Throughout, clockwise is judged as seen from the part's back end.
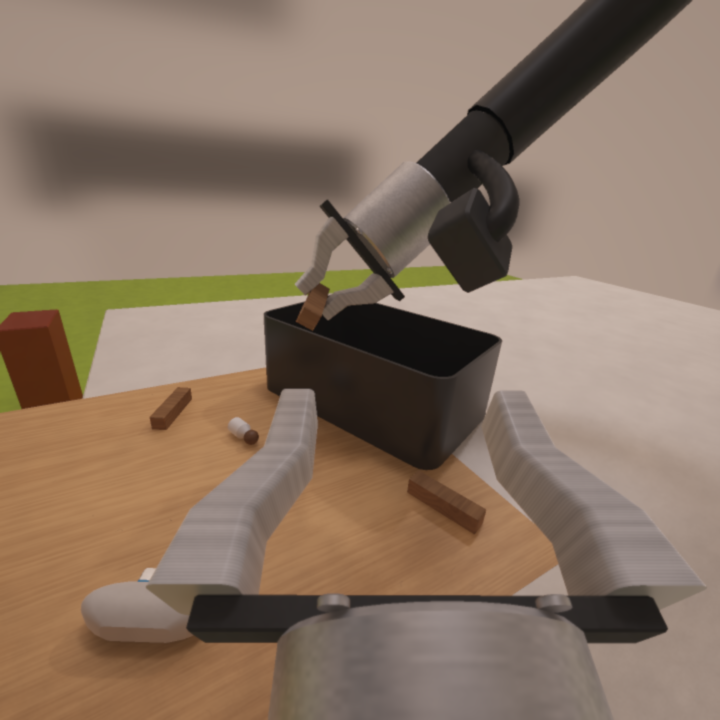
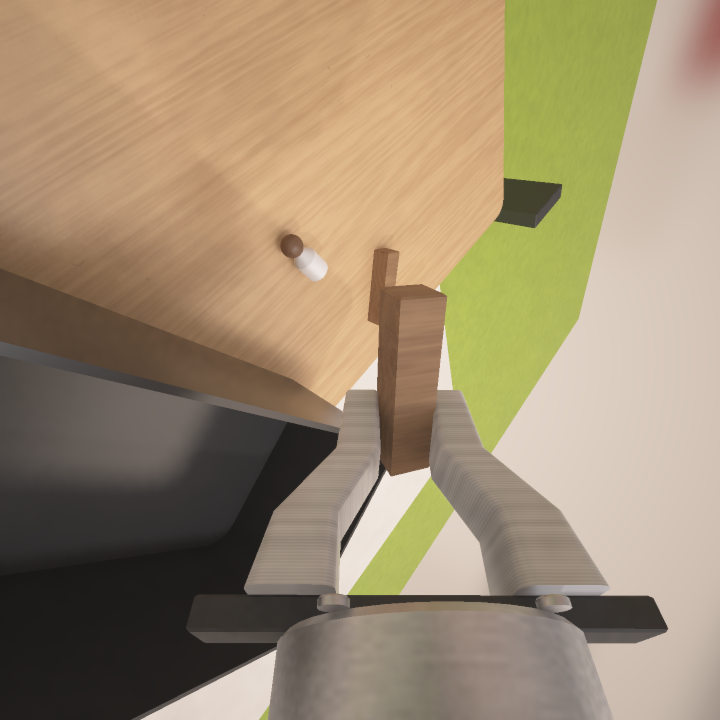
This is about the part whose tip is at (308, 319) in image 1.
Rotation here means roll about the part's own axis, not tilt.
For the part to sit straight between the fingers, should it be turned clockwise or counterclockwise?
counterclockwise
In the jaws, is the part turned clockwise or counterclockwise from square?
clockwise
